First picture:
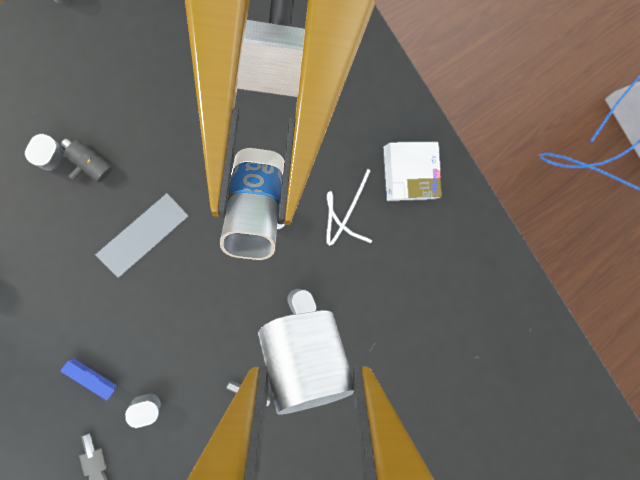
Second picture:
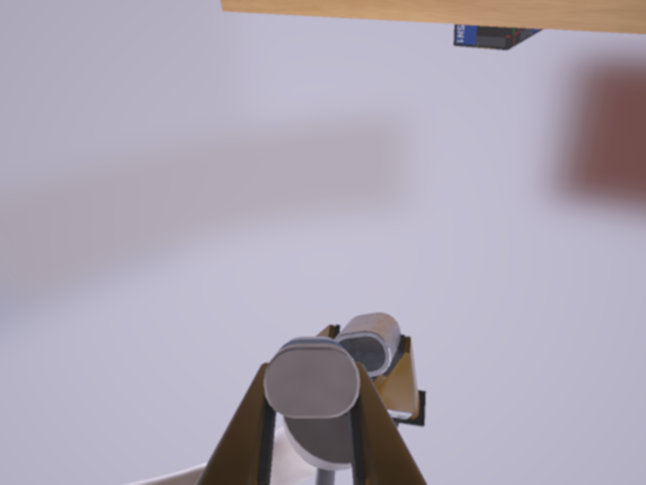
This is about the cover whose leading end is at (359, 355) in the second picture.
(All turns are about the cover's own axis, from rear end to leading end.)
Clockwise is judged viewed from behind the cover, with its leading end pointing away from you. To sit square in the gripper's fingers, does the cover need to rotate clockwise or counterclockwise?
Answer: counterclockwise

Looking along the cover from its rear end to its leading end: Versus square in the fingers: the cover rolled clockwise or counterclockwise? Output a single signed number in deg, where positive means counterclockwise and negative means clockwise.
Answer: -23

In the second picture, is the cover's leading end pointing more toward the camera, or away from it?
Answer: toward

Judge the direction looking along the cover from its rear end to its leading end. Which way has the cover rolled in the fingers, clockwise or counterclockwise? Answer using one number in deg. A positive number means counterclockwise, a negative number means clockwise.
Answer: -23
